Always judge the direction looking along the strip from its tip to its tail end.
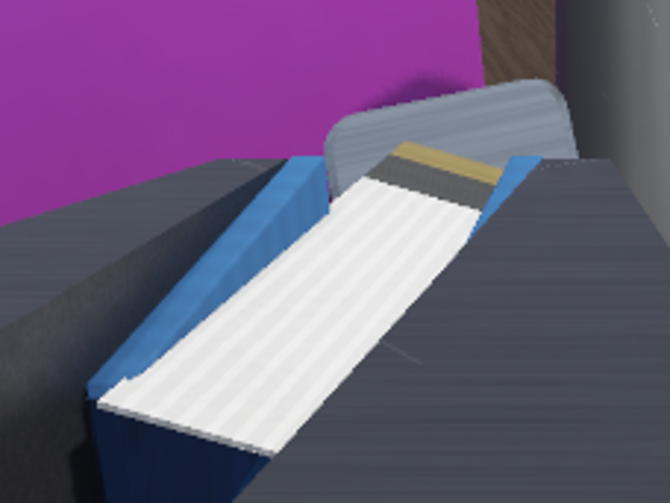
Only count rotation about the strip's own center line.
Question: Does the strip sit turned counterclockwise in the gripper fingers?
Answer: yes
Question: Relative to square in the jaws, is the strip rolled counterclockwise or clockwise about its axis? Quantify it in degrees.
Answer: counterclockwise, 17°
